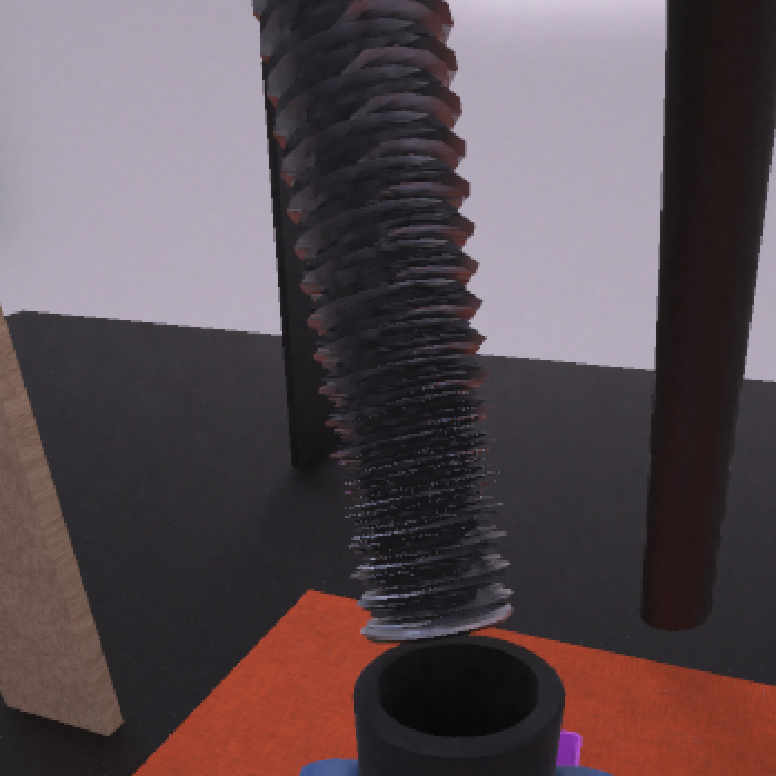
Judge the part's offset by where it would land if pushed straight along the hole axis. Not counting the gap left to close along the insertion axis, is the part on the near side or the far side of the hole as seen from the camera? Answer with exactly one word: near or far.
far
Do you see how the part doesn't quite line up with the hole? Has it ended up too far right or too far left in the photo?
It's ended up too far left.
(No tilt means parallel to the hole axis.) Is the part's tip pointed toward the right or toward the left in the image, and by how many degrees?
Toward the right, 8.6°
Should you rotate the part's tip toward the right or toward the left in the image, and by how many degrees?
Toward the left, 8.6°
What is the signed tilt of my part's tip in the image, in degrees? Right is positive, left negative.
8.6°
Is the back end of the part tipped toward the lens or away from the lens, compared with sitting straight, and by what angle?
Away from the lens, 20.7°
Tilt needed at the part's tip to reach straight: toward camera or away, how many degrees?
Away, 20.7°
